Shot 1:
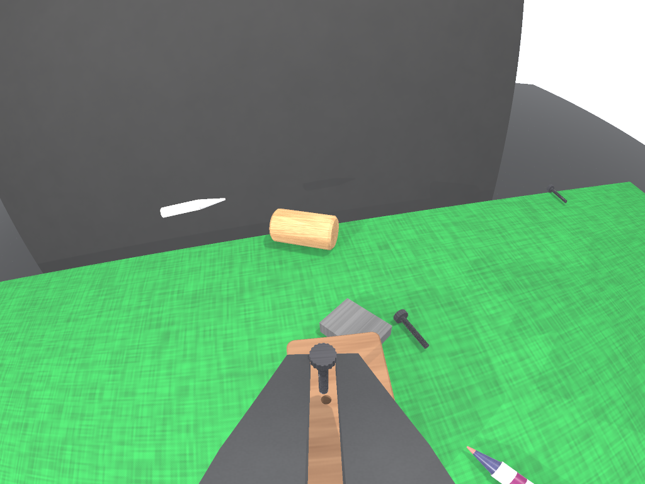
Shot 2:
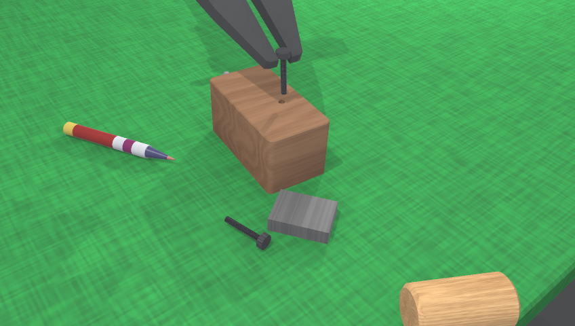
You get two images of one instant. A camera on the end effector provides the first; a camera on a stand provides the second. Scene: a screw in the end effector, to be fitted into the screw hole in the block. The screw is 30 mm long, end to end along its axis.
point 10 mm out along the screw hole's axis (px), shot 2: x=282, y=88
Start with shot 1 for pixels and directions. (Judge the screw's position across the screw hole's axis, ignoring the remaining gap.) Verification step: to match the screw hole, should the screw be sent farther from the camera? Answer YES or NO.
NO
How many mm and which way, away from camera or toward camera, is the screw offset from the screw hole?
1.3 mm away from the camera.
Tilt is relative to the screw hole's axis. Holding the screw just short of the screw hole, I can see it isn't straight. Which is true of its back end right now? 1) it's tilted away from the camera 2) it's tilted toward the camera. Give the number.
2
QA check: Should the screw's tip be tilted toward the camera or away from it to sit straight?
The tip should be tilted 2° toward the camera.
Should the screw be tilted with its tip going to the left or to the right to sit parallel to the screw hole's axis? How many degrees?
right, 2°
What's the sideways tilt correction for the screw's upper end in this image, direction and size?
Left, 2°
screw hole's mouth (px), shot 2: x=281, y=101
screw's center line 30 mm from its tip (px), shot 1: x=323, y=354
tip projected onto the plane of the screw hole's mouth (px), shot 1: x=324, y=397
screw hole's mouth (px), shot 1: x=326, y=399
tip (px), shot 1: x=323, y=390
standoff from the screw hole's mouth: 7.1 mm
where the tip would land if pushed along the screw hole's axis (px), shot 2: x=283, y=102
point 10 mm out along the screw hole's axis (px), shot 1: x=325, y=389
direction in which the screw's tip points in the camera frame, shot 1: [0.01, 0.76, 0.65]
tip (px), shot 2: x=283, y=93
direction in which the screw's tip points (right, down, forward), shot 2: [0.01, 0.77, 0.63]
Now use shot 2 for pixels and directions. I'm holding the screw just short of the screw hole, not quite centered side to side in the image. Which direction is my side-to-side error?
Rightward.
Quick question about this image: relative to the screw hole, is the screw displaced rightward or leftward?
It's displaced rightward.
